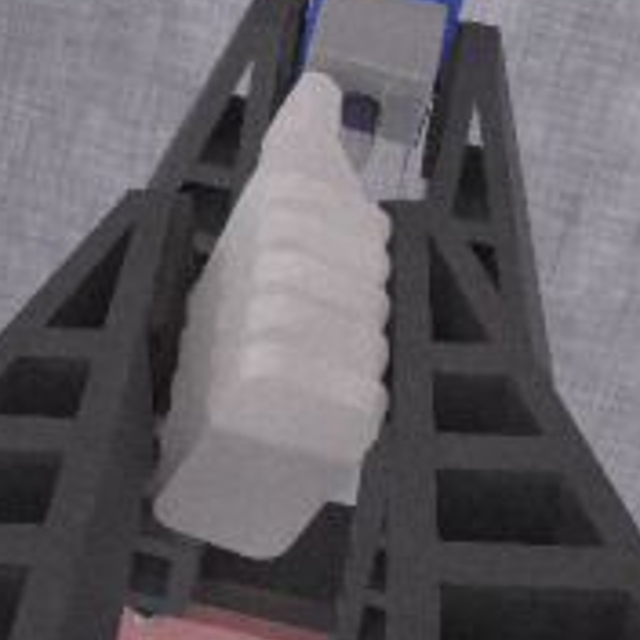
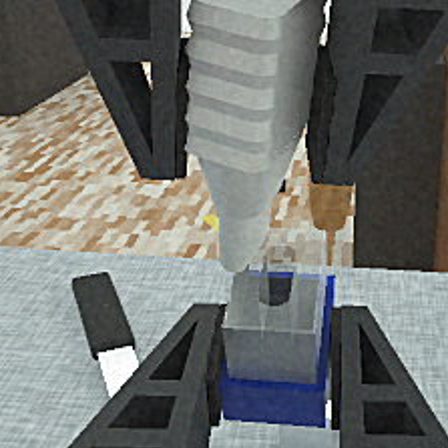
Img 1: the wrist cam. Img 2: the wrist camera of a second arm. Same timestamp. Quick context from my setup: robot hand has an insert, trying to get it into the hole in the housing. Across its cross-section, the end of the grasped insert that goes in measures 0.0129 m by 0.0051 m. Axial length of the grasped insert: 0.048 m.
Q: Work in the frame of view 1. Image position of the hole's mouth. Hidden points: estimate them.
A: (352, 134)

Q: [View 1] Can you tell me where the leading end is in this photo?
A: (302, 106)

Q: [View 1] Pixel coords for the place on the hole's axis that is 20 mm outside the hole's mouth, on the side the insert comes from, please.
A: (319, 268)

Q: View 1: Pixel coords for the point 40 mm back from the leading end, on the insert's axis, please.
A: (271, 391)

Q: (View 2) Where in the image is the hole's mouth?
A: (277, 274)

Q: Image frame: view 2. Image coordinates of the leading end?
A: (242, 252)

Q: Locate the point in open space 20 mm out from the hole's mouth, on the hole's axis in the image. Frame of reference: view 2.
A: (271, 184)

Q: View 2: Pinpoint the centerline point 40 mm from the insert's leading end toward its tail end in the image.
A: (260, 38)

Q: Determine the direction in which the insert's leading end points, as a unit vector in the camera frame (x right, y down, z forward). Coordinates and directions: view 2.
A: [-0.11, 0.84, 0.53]

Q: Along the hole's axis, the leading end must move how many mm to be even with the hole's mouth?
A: 1 mm

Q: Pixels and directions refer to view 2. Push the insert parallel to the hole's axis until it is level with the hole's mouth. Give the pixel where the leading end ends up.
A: (243, 257)

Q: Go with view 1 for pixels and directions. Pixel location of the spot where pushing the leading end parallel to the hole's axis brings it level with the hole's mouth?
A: (304, 99)

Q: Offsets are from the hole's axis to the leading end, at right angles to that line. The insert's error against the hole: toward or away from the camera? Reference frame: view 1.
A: Toward

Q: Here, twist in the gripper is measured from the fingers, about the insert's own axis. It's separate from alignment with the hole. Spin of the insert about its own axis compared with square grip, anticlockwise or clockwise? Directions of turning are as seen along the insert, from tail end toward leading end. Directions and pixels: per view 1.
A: clockwise

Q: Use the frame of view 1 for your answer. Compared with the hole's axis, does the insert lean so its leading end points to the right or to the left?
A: left

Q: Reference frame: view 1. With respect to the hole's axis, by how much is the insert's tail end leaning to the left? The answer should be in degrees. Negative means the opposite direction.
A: -7

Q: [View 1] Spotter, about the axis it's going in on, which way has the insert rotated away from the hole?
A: Clockwise

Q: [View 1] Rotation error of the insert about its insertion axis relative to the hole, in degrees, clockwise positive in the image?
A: +16

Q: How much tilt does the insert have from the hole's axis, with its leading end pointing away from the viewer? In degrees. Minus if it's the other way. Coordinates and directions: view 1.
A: 6

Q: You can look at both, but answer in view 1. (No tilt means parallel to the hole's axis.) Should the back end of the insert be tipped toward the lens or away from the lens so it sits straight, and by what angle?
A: Away from the lens, 6°

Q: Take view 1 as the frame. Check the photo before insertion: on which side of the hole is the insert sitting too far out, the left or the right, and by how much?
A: The left, 6 mm

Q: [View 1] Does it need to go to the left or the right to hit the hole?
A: right

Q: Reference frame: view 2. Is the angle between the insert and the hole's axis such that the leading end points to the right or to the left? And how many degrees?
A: left, 8°

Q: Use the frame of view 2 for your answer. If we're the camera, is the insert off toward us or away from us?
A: away from us

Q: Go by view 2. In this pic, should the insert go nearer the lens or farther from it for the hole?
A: Nearer
